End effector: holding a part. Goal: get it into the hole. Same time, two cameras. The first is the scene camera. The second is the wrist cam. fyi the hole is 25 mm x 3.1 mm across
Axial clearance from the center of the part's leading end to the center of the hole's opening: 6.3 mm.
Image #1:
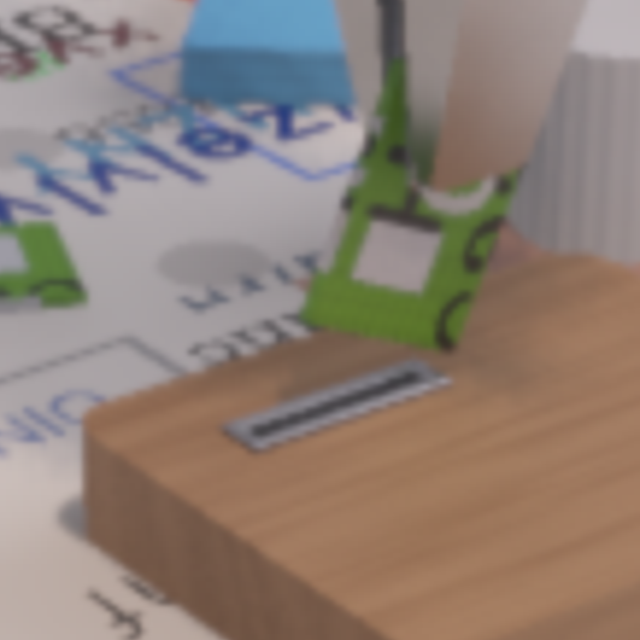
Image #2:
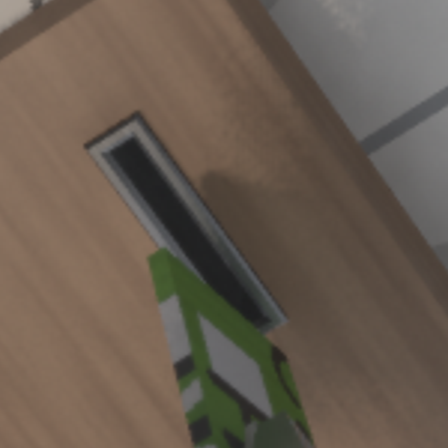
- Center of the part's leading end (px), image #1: (377, 337)
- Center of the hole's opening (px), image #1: (338, 400)
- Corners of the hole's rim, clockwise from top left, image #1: (243, 424), (413, 366), (429, 375), (259, 434)
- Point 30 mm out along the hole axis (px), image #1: (340, 165)
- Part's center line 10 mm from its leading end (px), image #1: (406, 257)
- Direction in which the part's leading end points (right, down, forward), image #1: [-0.33, 0.91, 0.24]
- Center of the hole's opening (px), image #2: (187, 237)
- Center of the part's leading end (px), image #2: (219, 307)
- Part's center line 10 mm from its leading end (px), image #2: (241, 384)
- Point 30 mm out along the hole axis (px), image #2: (163, 389)
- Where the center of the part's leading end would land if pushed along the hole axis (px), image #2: (222, 278)
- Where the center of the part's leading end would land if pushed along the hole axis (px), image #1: (376, 384)
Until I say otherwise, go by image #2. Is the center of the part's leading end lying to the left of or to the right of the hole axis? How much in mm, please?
4.3 mm right
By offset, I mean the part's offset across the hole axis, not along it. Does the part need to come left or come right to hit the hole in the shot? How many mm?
Left, 4.3 mm
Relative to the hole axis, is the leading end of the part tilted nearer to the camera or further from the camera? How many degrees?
19.3° nearer
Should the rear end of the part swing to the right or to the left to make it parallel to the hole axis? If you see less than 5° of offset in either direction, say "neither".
Left
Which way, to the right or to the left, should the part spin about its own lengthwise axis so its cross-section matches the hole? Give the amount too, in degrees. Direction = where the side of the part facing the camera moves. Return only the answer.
0.5° right
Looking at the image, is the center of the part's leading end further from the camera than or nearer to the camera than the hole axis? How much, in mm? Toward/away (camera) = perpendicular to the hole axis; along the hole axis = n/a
4.3 mm further
